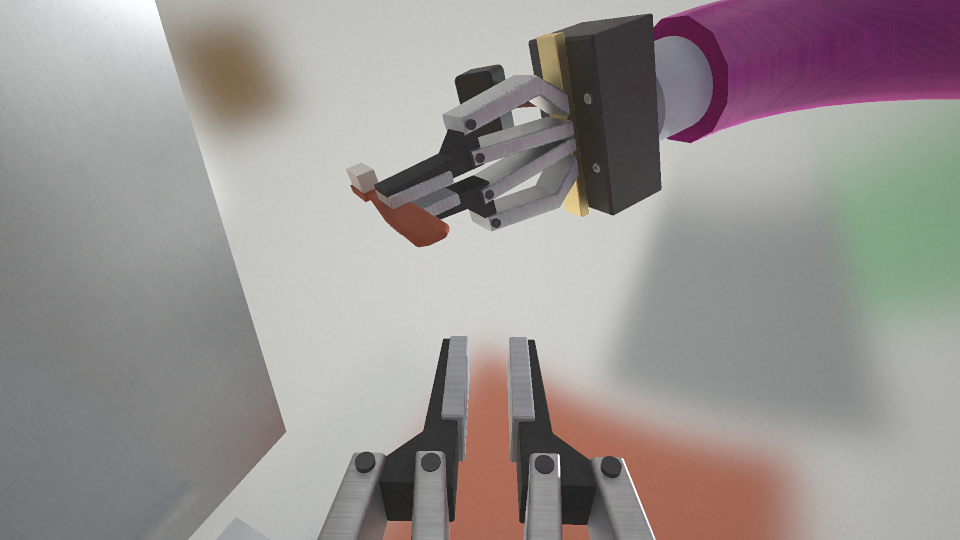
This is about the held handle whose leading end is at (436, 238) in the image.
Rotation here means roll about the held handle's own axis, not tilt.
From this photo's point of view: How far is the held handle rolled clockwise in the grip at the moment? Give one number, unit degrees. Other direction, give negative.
0
